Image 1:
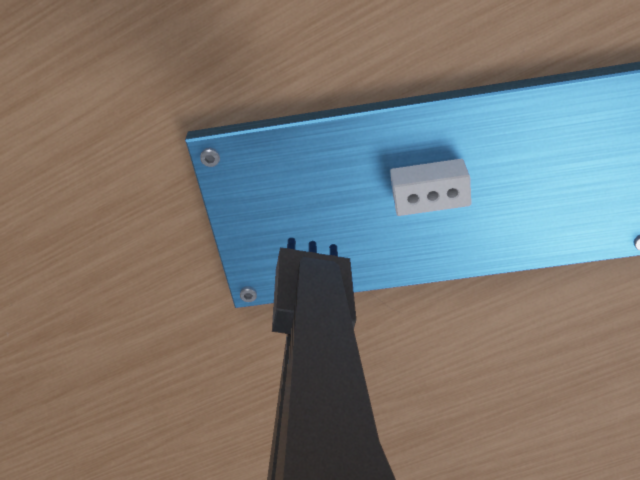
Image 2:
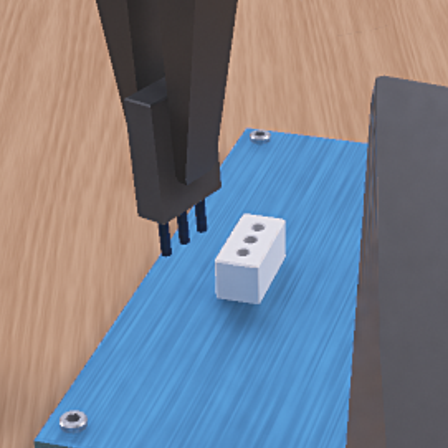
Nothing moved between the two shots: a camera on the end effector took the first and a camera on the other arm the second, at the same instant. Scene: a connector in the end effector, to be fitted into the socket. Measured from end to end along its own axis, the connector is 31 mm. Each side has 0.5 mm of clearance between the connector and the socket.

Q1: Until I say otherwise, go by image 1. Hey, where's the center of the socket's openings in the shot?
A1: (432, 196)
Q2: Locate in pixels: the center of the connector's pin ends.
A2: (312, 244)
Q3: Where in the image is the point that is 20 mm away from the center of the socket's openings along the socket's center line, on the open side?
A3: (445, 240)
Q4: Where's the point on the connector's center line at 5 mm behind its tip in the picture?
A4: (312, 255)
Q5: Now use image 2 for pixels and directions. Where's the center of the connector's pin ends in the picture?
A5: (184, 241)
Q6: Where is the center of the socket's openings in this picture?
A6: (250, 238)
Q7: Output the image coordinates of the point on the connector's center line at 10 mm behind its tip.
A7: (179, 193)
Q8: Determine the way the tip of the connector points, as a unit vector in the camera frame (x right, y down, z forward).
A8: [0.03, 0.84, 0.53]
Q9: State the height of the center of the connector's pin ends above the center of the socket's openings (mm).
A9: 17.5
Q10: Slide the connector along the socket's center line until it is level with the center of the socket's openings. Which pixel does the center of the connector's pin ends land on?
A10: (189, 320)
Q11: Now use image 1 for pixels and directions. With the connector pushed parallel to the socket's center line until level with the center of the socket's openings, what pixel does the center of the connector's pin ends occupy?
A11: (312, 205)
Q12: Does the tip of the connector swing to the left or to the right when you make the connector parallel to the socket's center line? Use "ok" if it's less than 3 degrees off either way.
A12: ok
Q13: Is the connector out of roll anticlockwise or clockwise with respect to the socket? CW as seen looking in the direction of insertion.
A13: clockwise
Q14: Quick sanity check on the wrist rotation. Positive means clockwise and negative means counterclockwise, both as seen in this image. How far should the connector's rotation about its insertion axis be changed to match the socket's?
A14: -20.3°
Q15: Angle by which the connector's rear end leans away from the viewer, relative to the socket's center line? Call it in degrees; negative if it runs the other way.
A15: -2.7
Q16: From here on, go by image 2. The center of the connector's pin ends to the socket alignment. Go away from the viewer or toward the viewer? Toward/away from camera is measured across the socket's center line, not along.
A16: away
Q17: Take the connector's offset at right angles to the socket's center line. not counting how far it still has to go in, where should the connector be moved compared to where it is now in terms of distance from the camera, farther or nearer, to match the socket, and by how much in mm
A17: farther, 28.4 mm
